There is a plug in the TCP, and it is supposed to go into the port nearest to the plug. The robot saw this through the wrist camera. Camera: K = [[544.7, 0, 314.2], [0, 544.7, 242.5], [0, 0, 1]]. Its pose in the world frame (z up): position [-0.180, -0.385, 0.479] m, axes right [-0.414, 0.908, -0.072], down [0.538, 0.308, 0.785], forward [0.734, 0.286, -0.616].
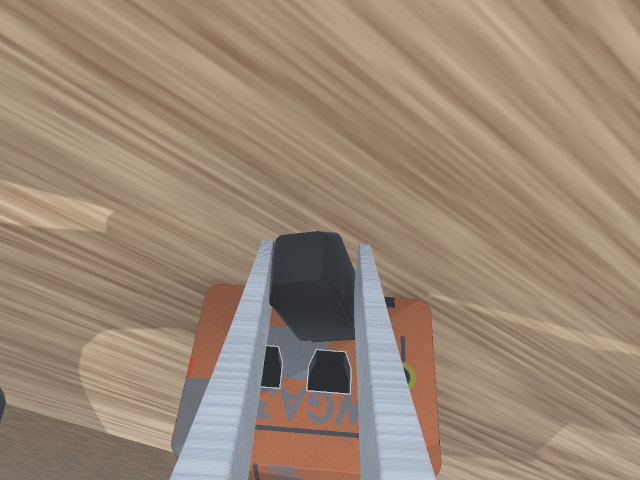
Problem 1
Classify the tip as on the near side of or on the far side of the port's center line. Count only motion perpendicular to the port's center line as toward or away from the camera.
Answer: Far side
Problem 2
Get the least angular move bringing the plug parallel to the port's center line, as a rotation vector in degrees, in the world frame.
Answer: [3, -8, -15]
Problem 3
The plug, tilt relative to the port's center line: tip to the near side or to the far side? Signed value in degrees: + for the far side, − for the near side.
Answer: 10
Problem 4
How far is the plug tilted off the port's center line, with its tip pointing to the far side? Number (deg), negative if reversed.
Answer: 10
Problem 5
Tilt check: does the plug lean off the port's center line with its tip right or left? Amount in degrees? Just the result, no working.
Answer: 15° right
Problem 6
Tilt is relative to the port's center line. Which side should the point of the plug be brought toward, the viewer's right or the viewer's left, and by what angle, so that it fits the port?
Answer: The viewer's left, 15°
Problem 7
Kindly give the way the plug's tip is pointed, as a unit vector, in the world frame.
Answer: [0.78, 0.61, -0.15]
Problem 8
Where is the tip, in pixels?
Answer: (334, 319)
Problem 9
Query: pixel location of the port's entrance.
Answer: (329, 371)
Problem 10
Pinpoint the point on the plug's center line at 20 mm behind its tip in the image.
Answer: (317, 289)
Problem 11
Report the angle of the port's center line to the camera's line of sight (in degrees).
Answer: 25
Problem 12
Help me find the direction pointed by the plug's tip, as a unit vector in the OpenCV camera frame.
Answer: [0.24, 0.49, 0.84]
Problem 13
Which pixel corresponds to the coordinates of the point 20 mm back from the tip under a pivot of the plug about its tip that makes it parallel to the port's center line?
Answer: (338, 278)
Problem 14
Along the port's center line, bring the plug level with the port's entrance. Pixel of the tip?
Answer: (329, 354)
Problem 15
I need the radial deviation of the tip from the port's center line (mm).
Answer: 5.4
